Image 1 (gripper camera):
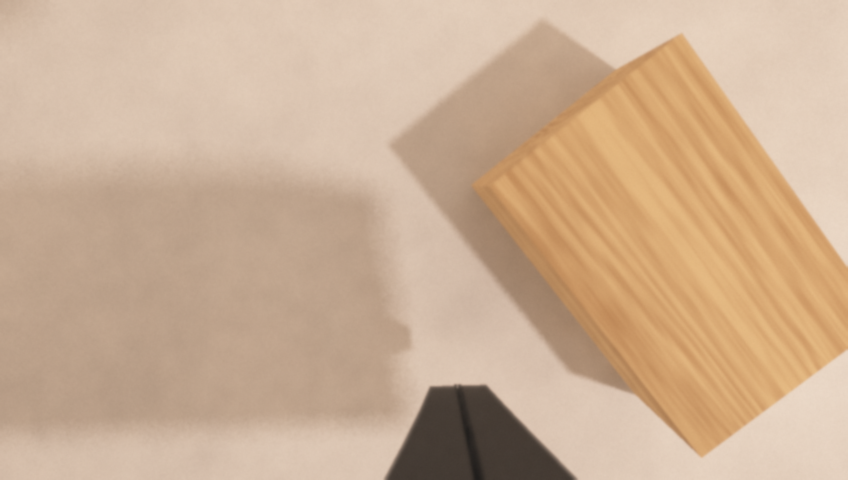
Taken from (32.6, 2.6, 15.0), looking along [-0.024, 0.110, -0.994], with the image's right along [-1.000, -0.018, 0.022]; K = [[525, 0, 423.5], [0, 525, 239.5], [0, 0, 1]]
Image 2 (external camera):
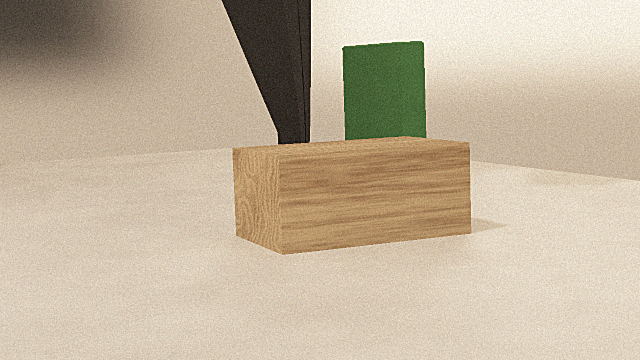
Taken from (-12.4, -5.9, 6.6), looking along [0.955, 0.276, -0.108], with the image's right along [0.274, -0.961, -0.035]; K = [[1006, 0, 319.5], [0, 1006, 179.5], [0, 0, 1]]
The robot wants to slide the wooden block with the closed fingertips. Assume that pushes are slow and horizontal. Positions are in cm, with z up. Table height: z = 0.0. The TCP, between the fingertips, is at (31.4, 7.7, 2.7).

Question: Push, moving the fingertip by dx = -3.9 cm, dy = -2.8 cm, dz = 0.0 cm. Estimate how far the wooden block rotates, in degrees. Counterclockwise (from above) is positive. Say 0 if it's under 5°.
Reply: 0

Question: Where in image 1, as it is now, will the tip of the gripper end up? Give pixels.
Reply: (623, 281)

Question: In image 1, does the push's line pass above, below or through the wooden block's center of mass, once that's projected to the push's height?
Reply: Through it

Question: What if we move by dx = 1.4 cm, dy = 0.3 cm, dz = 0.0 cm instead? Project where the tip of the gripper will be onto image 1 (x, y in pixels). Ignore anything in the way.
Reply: (400, 406)

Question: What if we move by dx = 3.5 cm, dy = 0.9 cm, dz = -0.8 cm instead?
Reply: (320, 412)
